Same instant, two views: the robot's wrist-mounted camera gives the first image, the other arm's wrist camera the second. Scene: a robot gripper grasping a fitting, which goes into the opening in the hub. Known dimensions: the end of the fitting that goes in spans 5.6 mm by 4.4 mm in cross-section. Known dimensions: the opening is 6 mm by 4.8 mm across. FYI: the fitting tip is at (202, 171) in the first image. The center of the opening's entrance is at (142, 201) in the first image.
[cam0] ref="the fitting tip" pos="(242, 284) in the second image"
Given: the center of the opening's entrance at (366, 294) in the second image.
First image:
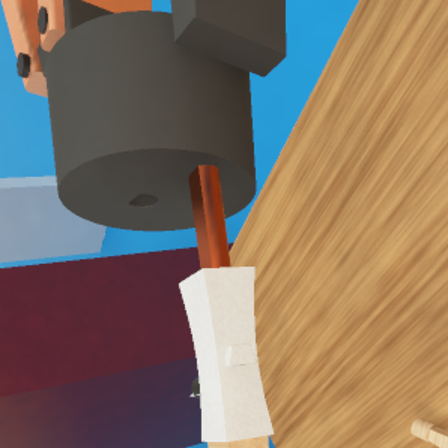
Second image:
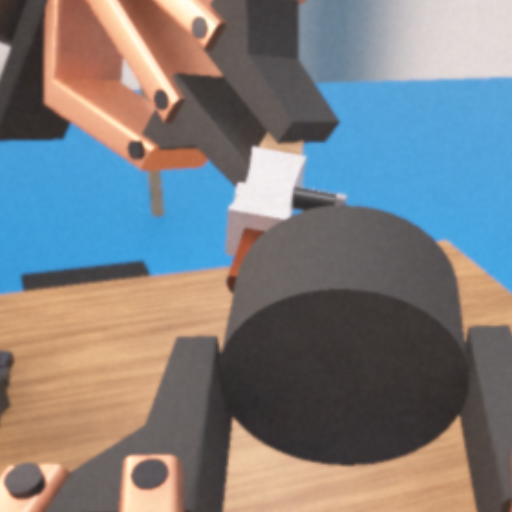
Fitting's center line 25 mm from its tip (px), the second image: (263, 215)
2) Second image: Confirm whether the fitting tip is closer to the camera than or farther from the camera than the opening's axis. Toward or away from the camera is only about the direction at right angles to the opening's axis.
Farther
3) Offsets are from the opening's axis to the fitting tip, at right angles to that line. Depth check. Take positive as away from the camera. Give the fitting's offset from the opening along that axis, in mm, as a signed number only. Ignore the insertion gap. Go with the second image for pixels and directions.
+3.1
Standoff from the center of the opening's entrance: 2.5 mm
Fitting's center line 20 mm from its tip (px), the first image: (218, 298)
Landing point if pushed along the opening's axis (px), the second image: (240, 294)
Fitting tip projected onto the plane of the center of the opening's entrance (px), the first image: (200, 154)
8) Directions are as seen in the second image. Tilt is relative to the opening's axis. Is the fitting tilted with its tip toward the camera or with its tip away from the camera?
It's tilted 5° with its tip toward the camera.
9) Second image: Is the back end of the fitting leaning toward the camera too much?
No
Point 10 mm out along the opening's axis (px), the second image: (367, 257)
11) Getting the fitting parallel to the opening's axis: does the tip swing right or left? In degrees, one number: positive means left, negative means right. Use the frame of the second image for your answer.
-3
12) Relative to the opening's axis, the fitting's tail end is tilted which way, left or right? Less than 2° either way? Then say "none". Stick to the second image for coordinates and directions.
Right
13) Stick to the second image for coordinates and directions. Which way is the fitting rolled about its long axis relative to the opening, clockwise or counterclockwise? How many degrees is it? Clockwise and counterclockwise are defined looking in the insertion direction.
10° counterclockwise
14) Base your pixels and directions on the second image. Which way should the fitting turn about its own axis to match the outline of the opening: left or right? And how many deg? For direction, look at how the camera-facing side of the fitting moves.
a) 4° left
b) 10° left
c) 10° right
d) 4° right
b
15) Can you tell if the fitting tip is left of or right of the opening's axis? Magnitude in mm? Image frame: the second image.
20.7 mm left
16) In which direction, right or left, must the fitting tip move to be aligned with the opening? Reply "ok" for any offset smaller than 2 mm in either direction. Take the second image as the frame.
Right
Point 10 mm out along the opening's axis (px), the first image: (147, 255)
